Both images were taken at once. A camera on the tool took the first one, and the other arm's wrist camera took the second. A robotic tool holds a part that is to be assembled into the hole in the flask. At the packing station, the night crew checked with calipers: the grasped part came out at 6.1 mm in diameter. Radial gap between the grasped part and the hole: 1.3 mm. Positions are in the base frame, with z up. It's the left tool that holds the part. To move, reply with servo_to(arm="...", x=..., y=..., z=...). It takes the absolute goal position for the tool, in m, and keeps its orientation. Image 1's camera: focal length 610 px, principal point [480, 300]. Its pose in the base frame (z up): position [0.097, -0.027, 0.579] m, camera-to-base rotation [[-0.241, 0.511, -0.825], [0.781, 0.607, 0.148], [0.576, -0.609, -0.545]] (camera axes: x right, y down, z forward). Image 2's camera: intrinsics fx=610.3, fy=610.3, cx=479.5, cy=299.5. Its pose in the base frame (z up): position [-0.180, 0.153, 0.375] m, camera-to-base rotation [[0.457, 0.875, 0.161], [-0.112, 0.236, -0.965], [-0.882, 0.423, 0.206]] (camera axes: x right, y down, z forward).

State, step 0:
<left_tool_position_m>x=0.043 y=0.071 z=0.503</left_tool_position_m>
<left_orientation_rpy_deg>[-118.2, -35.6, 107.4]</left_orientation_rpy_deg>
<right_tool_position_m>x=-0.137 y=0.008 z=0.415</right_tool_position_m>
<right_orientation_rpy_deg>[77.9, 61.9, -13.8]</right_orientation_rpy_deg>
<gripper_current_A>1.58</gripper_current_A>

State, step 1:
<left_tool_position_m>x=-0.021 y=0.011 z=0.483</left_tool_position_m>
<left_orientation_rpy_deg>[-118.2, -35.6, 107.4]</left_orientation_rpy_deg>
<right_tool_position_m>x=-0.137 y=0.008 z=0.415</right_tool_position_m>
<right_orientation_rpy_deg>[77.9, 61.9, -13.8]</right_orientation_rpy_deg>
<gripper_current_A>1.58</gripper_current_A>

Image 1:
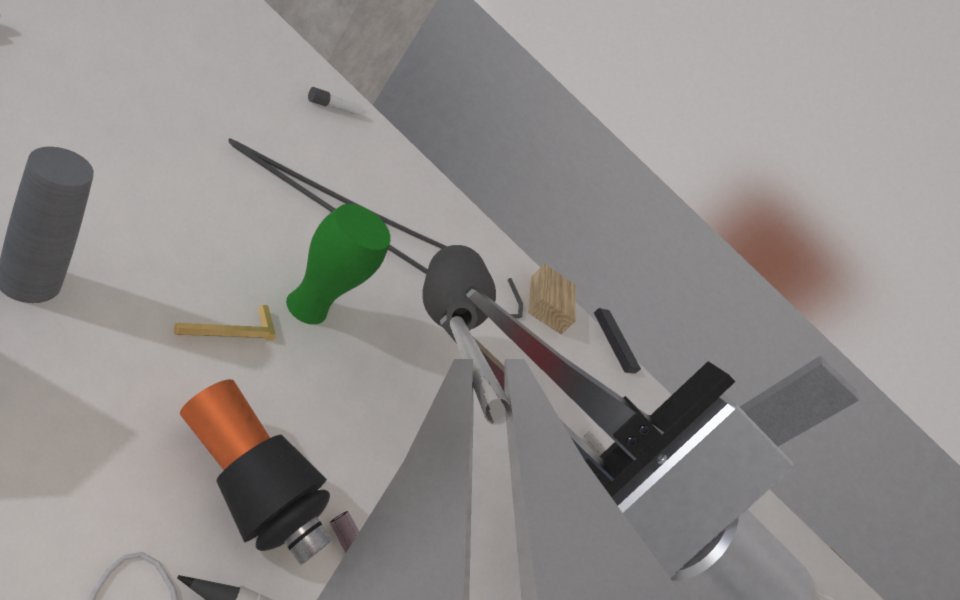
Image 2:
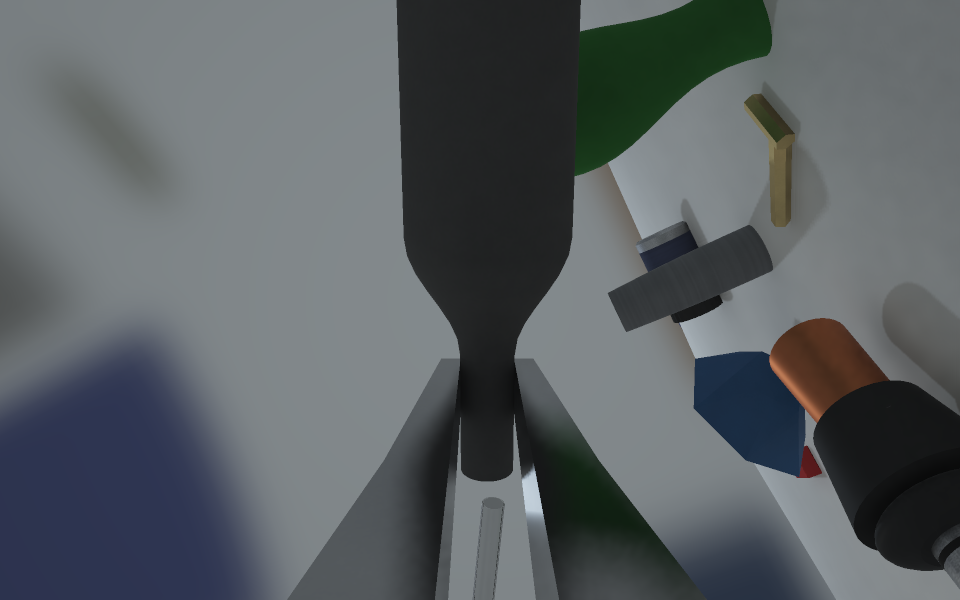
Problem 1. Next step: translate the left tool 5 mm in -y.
servo_to(arm="left", x=-0.021, y=0.006, z=0.483)
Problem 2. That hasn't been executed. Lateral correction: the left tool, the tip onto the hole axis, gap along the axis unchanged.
servo_to(arm="left", x=-0.022, y=0.013, z=0.484)
